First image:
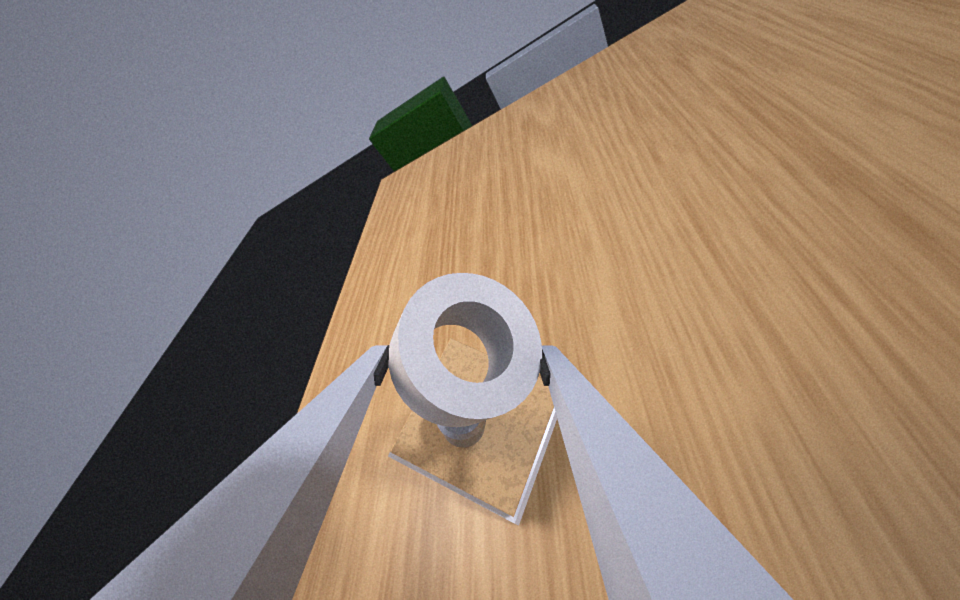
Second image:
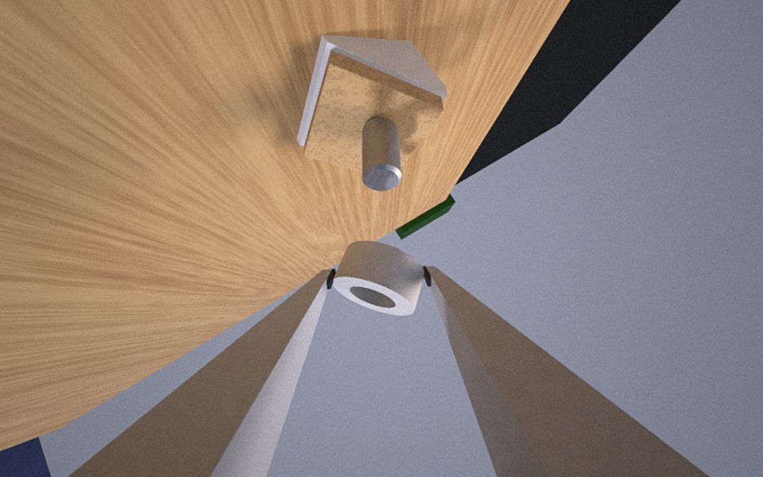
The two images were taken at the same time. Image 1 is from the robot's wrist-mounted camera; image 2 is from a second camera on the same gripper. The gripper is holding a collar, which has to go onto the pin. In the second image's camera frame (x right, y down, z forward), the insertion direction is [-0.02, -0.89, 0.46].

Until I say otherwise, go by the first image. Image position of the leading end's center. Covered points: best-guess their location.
(454, 359)
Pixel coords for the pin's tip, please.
(460, 411)
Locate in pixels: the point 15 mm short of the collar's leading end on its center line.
(469, 345)
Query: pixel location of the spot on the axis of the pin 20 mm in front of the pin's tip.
(458, 402)
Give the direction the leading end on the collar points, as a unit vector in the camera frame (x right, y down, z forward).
[-0.34, 0.39, 0.86]
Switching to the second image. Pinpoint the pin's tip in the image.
(381, 180)
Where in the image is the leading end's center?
(384, 263)
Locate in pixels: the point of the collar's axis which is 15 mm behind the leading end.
(375, 288)
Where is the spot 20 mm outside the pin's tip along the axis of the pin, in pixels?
(382, 209)
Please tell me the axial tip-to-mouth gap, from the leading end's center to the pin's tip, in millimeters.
49 mm
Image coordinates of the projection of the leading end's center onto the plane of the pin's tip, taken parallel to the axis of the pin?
(382, 189)
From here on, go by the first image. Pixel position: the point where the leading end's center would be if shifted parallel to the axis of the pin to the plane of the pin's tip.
(460, 392)
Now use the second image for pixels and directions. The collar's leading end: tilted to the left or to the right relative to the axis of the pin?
right
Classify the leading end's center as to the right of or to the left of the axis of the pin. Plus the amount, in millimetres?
0 mm
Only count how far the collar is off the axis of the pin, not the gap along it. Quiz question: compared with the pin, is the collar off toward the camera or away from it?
Away from it
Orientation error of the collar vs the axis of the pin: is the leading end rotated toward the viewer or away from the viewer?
away
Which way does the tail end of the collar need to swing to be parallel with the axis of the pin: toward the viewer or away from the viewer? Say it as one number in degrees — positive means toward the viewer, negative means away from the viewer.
-2
